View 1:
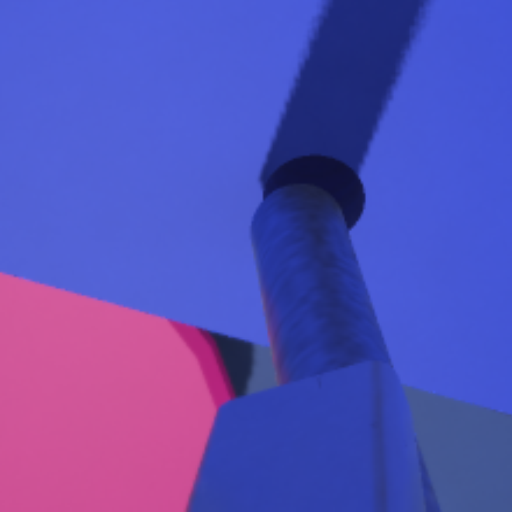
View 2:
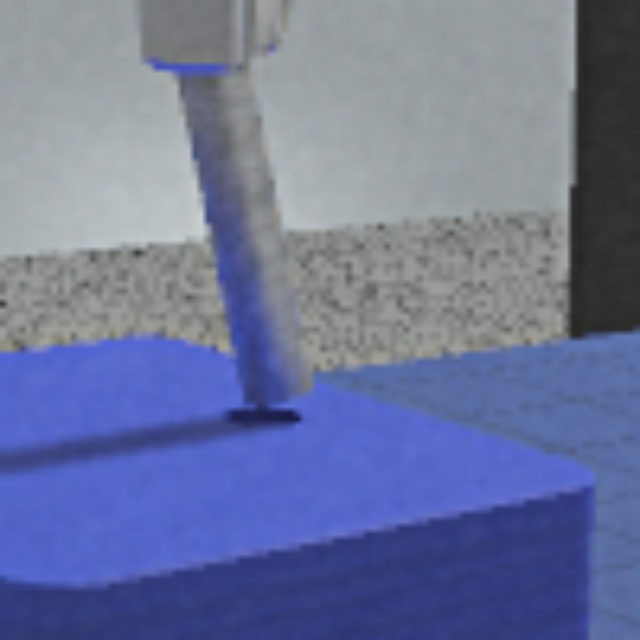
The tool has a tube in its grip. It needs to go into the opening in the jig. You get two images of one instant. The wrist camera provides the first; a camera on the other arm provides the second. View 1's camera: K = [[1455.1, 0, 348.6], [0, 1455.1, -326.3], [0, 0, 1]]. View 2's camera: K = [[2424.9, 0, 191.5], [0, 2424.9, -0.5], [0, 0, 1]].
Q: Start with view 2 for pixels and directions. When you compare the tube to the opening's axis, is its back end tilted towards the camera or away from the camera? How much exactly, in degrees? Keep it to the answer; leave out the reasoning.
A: 6.5° towards
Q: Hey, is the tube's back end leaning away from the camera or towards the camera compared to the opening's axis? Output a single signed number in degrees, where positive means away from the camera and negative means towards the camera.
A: -6.5
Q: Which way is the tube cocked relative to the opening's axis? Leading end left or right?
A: Right
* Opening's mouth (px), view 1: (313, 199)
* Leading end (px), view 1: (297, 229)
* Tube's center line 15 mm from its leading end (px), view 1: (321, 322)
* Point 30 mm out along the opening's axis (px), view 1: (316, 487)
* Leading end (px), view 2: (278, 390)
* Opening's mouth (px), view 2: (262, 416)
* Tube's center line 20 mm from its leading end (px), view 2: (242, 213)
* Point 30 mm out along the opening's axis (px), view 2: (269, 138)
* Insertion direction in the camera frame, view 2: [-0.02, 1.00, 0.07]
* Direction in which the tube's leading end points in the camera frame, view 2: [0.20, 0.97, 0.17]
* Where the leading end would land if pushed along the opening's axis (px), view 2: (277, 417)
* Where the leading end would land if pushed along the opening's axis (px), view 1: (297, 208)
